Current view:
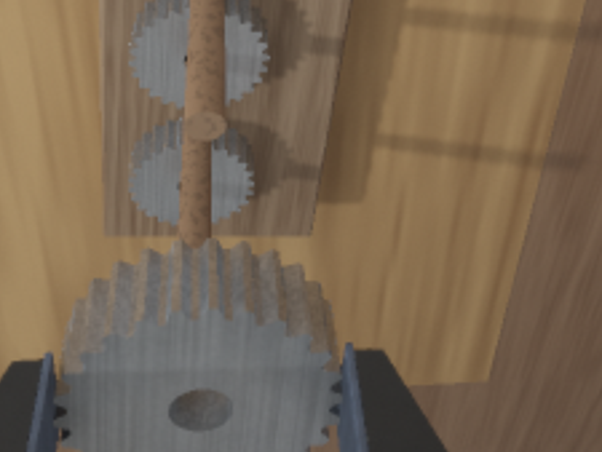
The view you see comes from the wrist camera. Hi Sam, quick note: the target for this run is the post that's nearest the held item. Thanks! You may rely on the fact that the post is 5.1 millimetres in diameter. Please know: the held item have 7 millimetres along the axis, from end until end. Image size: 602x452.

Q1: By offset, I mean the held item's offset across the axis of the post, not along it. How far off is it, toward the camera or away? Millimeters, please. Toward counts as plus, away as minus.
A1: -9 mm

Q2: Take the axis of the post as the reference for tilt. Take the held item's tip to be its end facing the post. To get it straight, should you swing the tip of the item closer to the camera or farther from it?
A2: closer

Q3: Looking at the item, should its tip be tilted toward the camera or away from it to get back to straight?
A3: toward

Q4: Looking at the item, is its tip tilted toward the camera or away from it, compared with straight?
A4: away
